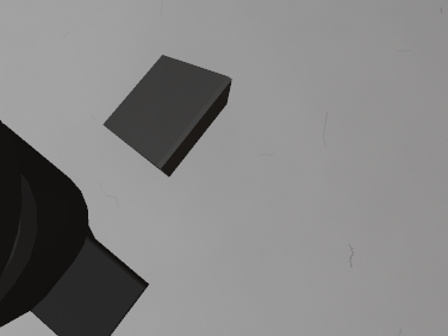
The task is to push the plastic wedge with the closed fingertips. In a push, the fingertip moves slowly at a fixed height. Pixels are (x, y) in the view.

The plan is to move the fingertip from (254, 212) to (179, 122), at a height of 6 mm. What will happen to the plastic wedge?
It slides along with almost no turn.
